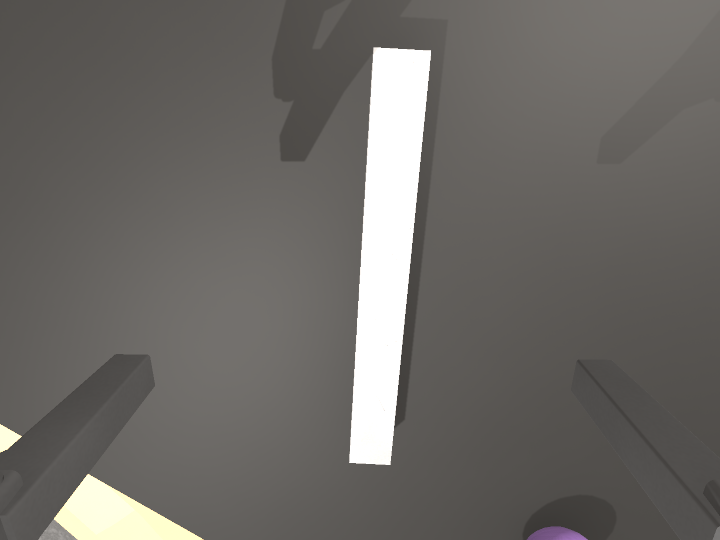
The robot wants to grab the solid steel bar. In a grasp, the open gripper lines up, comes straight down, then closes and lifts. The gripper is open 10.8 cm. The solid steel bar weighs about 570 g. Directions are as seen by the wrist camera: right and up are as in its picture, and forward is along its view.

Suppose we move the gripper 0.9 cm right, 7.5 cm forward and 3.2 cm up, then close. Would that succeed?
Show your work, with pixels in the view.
Open fingertips: (256, 256) and (510, 259)
Their height above the table: 0.7 cm
Way in: clear.
The fingers overlap it by 1.4 cm from their tips.
Width at the pads: 1.9 cm
Once gripped, the pads press on it head-on.
Weight: about 570 g
Center of mass: (382, 281), 0.9 cm horizontally from the middle of where it's gripped
The pads can hold that.
Answer: Yes.
